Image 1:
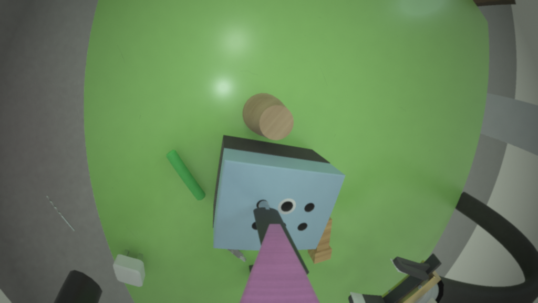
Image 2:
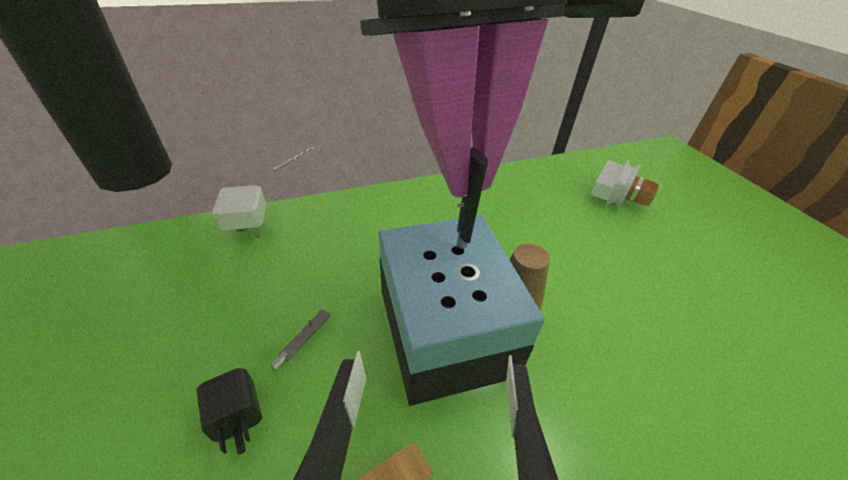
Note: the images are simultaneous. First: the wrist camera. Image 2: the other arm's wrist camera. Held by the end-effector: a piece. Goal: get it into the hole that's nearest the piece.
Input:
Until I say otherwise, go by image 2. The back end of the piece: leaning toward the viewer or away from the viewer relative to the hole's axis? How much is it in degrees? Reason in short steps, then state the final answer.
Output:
If it were straight, the piece would be seen about 47° from end-on
It's seen about 49° from end-on
Its back end leans 49 - 47 = 2° away from the viewer, so its tip points toward the viewer
Answer: 2 deg away
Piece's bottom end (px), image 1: x=263, y=205
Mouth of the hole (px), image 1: x=262, y=204
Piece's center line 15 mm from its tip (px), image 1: x=267, y=215
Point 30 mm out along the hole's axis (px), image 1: x=271, y=229
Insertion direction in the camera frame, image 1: [-0.22, -0.30, 0.93]
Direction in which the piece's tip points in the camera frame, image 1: [-0.20, -0.26, 0.95]
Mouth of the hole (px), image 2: x=457, y=250
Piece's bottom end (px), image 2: x=461, y=245
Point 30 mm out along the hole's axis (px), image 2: x=462, y=216
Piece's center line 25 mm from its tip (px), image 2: x=467, y=216
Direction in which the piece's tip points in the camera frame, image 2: [-0.07, 0.75, 0.65]
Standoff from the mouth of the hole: 4.2 mm
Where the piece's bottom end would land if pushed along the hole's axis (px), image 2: x=461, y=249
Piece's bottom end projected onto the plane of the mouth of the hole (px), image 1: x=262, y=202

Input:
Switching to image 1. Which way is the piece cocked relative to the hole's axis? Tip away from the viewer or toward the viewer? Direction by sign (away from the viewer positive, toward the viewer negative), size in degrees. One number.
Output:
3

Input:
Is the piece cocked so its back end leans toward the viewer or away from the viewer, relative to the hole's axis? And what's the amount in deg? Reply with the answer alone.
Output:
3 deg toward

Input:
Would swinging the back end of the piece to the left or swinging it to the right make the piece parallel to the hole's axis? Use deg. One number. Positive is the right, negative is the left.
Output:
0
